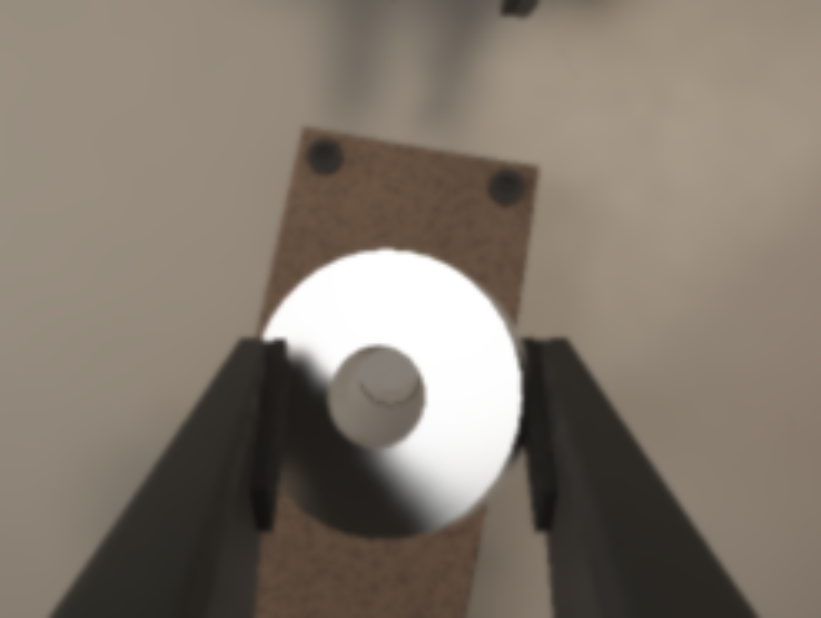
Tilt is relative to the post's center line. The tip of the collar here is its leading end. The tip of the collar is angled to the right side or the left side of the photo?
It is angled to the right side.

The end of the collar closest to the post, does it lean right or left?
It leans right.

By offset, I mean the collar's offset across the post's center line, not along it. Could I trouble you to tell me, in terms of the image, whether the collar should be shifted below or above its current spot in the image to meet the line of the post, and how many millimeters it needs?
Above, 7.2 mm

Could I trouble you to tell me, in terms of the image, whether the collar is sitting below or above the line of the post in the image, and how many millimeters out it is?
Below, 7.2 mm

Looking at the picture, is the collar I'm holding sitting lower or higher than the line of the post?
lower

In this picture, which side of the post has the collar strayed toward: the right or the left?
It has strayed toward the right.

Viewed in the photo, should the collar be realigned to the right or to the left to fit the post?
Left
